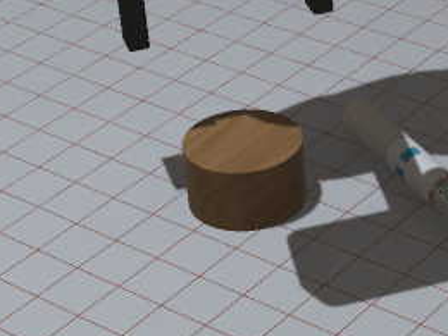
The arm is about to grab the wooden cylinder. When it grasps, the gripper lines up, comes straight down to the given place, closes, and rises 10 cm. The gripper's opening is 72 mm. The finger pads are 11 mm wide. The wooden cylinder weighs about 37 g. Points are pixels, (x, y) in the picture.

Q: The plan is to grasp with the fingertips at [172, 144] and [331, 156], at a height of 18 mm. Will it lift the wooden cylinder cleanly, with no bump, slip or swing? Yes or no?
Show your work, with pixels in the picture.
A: Way in: clear.
The fingers overlap it by 12 mm from their tips.
Width at the pads: 50 mm
Once gripped, the pads press on it about 10° from head-on.
Weight: about 37 g
Center of mass: [244, 169], 11 mm horizontally from the middle of where it's gripped
The pads can hold that.
Answer: Yes
